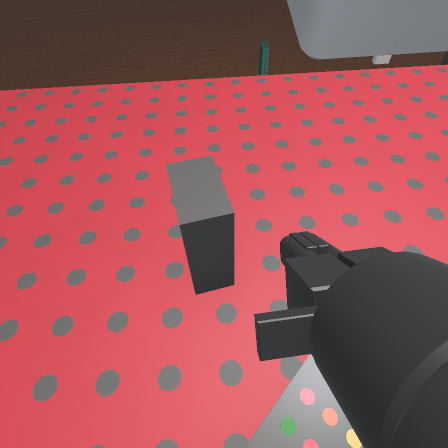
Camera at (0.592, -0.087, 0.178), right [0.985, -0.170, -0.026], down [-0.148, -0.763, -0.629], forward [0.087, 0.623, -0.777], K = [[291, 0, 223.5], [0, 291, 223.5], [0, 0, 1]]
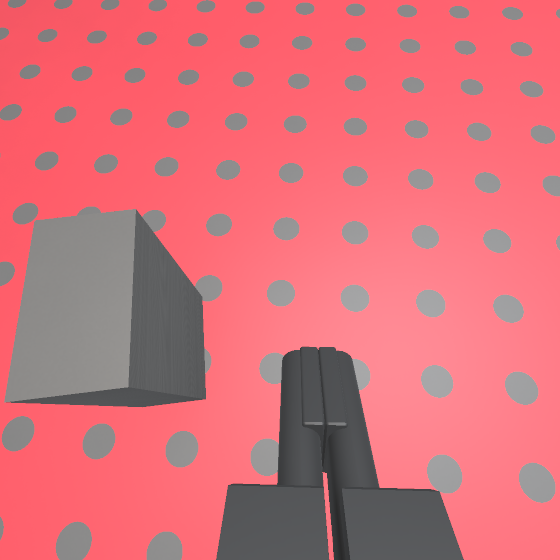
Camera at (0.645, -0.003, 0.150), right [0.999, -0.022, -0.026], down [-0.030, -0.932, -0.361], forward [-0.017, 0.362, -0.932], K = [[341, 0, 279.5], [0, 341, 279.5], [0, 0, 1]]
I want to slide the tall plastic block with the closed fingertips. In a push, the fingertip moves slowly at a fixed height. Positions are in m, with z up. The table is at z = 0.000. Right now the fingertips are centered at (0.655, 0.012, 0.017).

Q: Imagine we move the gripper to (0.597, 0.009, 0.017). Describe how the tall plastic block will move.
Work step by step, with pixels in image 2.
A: The push goes from (316, 370) to (161, 380).
In image 2, it goes mostly left.
The center of mass is at (139, 330). Projected to the push's height, it's at (160, 341).
The push's line passes below the center of mass.
Pushing left, below the center of mass, turns it clockwise.
Answer: It slides, and turns clockwise by about 45° (seen from above).

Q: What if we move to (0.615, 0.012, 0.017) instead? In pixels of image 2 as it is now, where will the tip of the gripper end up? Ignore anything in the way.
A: (210, 373)

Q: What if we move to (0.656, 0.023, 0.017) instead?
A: (316, 341)

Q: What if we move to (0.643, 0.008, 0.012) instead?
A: (283, 383)

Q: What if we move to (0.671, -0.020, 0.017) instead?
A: (367, 464)
